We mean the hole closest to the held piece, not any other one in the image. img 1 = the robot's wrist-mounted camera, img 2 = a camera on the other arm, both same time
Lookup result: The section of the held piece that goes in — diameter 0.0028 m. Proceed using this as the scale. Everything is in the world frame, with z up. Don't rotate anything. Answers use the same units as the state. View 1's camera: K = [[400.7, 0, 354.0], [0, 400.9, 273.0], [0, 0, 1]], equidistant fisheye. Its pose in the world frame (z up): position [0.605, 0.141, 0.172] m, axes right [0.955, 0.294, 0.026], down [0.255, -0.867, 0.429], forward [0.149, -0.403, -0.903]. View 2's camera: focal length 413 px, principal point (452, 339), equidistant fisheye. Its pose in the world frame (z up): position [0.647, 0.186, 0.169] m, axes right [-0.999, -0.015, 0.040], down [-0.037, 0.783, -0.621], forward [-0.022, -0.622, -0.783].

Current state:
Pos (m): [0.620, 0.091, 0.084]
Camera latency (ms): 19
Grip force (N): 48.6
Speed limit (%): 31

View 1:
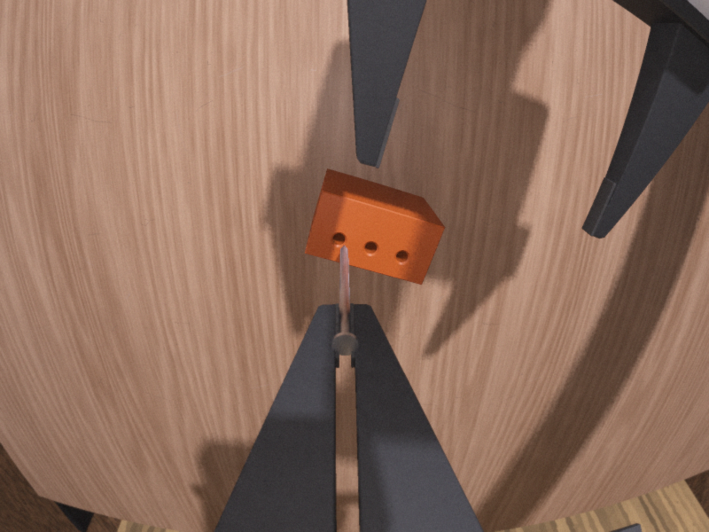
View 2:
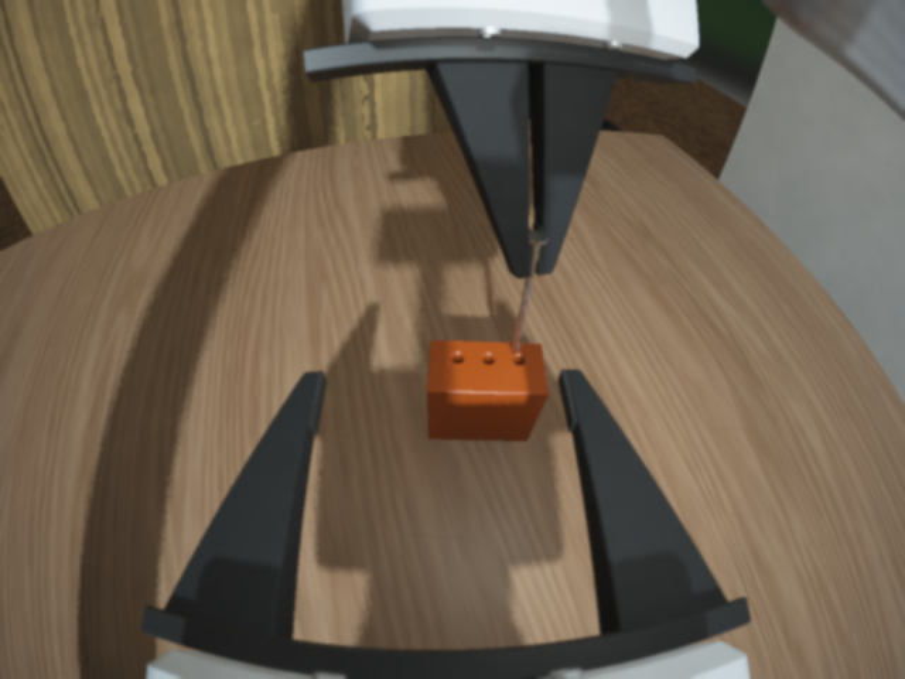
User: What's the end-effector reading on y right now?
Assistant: 0.091 m
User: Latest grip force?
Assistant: 48.6 N
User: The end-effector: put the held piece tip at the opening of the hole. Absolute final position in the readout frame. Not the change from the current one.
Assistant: [0.618, 0.092, 0.082]
